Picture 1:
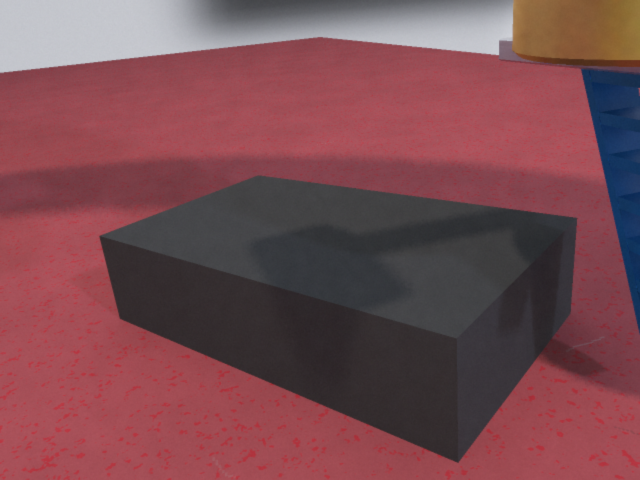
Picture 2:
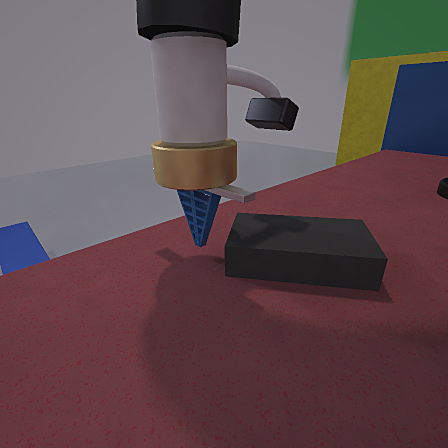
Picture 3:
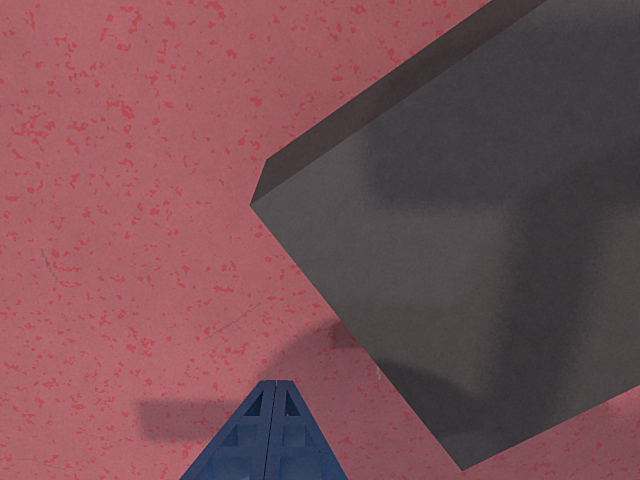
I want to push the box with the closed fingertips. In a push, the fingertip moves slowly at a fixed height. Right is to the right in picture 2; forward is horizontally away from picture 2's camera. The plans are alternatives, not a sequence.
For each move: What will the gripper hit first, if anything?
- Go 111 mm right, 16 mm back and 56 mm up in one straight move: The box
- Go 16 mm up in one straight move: Nothing
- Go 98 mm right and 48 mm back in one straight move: The box
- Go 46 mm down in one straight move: The table
